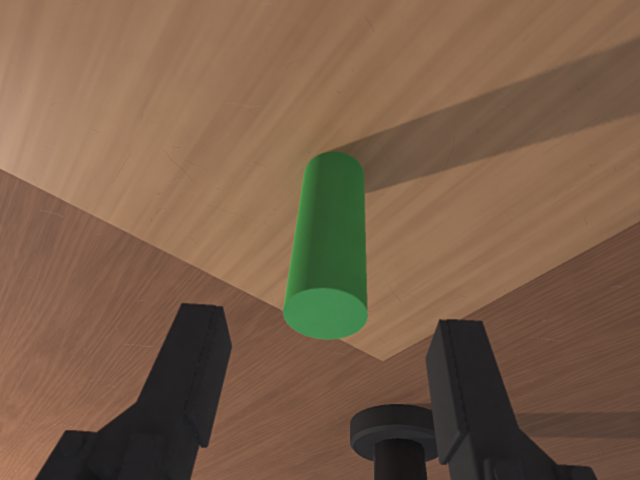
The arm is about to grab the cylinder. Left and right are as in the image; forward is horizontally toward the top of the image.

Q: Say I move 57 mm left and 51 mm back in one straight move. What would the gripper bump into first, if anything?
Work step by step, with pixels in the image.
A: Path of the gripper's tip: [329, 332] to [177, 402]
Height above the table: 105 mm to 105 mm
Nothing is in the way.
Answer: Nothing

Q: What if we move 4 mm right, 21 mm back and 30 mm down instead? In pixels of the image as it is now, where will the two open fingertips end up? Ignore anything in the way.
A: [263, 292] and [421, 301]

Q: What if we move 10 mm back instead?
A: [233, 345] and [425, 357]

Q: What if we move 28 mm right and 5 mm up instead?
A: [321, 347] and [535, 361]
